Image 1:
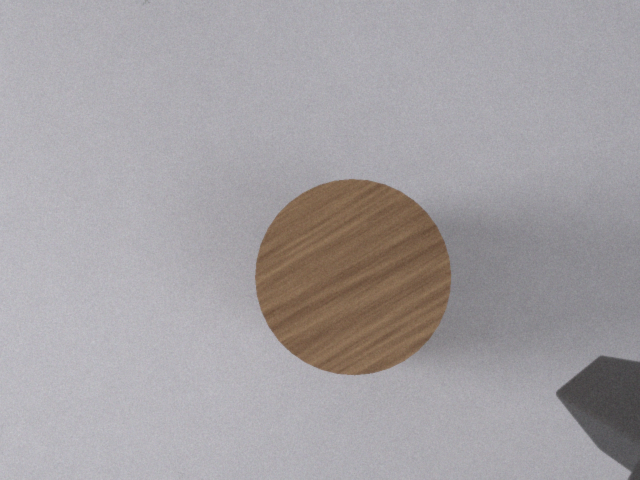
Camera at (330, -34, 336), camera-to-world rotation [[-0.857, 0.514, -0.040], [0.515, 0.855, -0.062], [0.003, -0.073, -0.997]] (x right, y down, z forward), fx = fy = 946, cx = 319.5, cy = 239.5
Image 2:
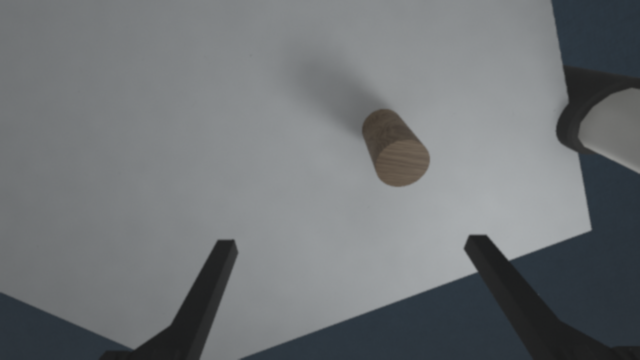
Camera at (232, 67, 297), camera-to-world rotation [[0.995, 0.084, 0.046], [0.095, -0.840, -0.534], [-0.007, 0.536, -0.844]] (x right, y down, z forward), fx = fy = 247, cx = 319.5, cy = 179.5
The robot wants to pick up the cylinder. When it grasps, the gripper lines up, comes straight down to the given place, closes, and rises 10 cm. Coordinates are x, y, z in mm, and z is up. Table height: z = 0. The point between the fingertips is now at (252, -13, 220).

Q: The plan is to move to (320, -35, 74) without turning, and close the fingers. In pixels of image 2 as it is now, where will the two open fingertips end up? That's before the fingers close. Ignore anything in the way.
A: (348, 155) and (450, 152)

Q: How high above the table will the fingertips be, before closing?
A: 74 mm

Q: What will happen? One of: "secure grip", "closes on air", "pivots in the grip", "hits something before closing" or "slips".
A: secure grip

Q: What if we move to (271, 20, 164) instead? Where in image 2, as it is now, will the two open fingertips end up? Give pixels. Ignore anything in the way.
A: (294, 133) and (474, 127)

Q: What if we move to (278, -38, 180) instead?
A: (298, 229) and (459, 225)

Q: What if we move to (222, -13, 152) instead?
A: (220, 166) and (371, 162)

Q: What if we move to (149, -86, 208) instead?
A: (85, 301) and (245, 299)

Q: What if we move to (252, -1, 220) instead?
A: (234, 225) and (478, 220)

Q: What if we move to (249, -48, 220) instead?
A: (235, 291) and (432, 289)

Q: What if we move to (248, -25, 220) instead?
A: (230, 263) and (447, 259)

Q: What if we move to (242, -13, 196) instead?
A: (230, 210) and (423, 205)
